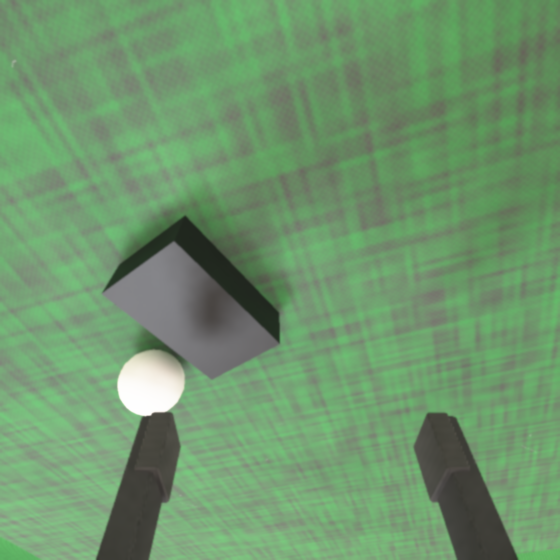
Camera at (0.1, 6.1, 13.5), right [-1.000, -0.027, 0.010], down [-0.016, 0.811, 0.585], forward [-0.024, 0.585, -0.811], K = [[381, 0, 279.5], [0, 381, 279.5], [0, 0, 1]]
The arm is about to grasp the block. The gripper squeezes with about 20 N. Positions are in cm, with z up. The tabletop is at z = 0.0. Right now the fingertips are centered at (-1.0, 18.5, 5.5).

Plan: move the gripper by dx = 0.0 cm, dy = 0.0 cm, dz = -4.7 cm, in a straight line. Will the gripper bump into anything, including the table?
Yes

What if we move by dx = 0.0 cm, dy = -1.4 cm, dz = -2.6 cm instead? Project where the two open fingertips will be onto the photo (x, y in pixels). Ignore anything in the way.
(186, 347) and (407, 348)

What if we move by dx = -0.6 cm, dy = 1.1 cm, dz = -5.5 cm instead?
(215, 341) and (391, 342)
